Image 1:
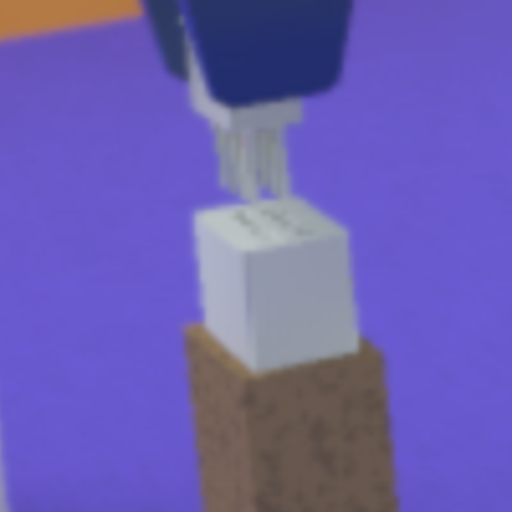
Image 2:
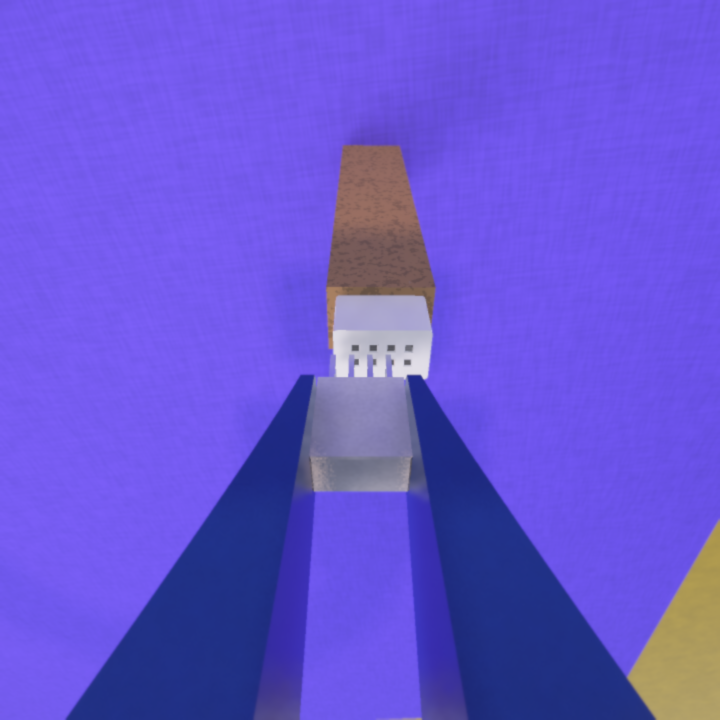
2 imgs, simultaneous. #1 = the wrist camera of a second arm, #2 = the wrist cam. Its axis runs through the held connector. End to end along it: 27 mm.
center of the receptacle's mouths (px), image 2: (381, 355)
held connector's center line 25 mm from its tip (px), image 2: (360, 464)
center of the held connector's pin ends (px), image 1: (254, 192)
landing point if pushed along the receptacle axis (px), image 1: (256, 214)
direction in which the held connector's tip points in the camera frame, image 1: [0.07, 0.97, 0.22]

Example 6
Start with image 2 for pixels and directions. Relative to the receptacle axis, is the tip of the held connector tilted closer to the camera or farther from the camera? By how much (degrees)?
0°
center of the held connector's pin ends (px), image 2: (360, 364)
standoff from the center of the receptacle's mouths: 2.5 mm
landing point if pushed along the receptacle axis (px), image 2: (360, 356)
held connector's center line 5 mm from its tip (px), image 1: (250, 148)
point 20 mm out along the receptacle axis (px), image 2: (386, 428)
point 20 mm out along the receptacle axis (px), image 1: (251, 44)
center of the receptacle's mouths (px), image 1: (269, 222)
